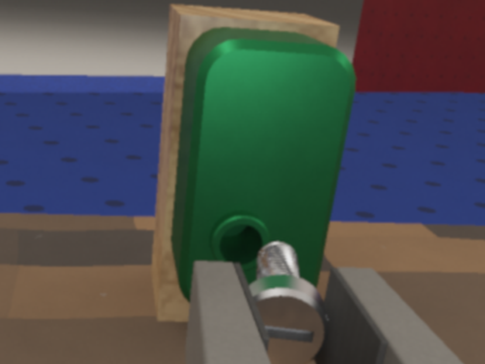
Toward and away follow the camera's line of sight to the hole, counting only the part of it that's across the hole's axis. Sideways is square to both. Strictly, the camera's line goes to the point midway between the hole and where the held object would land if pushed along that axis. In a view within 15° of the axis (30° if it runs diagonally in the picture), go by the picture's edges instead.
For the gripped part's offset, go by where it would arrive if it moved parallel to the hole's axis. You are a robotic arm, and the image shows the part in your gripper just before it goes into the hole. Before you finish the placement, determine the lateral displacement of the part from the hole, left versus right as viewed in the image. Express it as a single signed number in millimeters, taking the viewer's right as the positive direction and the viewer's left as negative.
+5 mm
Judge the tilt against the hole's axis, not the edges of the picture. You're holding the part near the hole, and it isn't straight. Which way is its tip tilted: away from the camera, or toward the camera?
away
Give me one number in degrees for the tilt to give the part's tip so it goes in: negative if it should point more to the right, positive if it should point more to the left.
+9.4°
